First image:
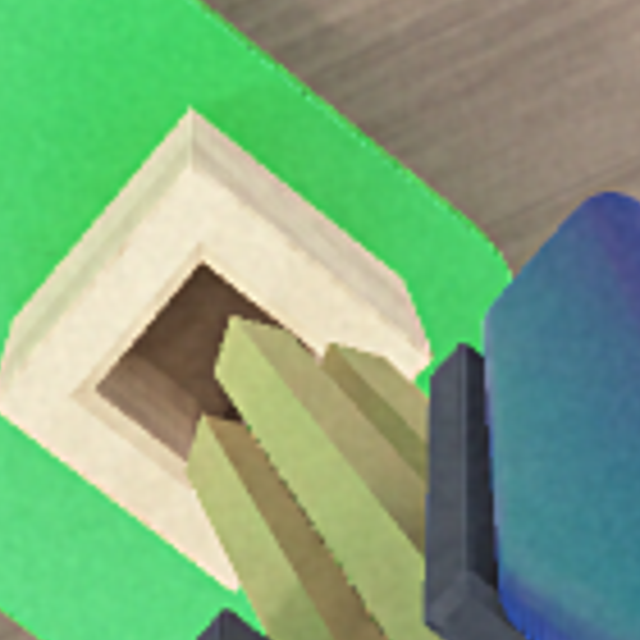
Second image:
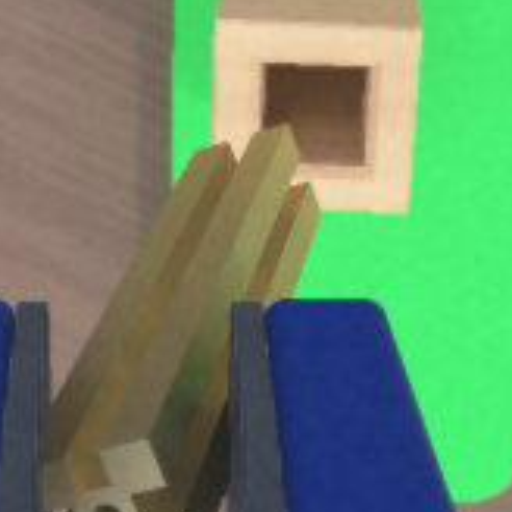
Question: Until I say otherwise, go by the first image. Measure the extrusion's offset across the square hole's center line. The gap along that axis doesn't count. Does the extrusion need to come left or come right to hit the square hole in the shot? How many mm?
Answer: Left, 4.2 mm
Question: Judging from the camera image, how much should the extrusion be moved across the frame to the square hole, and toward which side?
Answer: 4.2 mm toward the left
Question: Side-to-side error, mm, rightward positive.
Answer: 4.2 mm
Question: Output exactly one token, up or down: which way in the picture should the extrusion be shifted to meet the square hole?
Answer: down
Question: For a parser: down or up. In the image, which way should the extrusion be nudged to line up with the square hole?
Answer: down
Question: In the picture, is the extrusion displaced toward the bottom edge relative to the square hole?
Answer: No
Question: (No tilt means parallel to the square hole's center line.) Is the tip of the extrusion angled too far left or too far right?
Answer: Too far left
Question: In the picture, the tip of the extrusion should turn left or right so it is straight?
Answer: right
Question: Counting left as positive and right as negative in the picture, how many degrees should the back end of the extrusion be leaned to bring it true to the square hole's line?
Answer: 6.7°
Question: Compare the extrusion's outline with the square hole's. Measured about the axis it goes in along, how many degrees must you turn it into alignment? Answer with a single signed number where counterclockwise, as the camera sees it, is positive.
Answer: -22.7 degrees
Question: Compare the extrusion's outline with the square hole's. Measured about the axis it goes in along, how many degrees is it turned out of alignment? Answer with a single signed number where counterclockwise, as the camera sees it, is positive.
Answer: +22.7 degrees
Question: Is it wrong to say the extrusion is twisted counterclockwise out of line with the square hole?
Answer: No
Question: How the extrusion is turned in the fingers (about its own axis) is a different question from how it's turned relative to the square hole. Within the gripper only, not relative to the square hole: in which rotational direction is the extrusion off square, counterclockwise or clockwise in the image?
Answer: Counterclockwise
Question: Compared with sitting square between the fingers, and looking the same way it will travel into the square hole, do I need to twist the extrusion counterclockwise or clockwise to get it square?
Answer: clockwise
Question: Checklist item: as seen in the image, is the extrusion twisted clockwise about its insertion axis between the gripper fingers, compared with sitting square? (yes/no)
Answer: No
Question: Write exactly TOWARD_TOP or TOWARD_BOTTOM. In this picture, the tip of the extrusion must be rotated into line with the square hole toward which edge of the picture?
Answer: TOWARD_TOP
